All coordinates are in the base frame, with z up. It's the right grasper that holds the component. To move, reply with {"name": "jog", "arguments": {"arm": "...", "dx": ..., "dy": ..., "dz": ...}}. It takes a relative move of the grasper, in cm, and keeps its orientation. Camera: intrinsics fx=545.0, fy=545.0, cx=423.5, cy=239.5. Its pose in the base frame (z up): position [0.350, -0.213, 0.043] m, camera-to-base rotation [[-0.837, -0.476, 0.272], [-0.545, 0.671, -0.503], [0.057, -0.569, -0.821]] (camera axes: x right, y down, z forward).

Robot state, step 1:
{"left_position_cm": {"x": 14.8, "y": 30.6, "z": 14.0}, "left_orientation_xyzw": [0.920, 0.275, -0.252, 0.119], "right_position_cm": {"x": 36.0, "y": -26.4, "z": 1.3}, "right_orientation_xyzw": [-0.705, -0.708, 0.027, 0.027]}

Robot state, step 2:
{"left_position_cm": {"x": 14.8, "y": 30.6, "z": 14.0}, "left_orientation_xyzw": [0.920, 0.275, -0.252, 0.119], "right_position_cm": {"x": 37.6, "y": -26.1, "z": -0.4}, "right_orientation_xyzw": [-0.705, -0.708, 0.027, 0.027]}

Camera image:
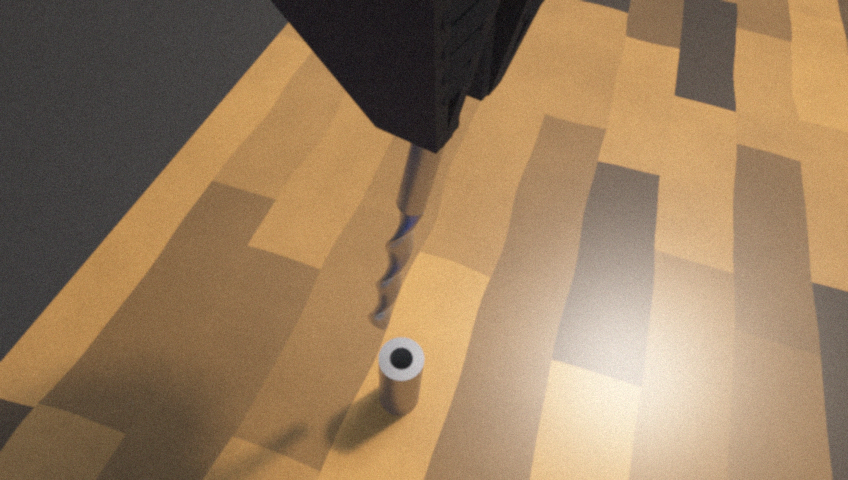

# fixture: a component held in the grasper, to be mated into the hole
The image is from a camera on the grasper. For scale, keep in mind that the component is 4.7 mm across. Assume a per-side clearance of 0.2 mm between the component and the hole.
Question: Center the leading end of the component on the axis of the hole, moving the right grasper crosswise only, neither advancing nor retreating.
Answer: {"name": "jog", "arguments": {"arm": "right", "dx": -0.6, "dy": 0.0, "dz": 0.0}}
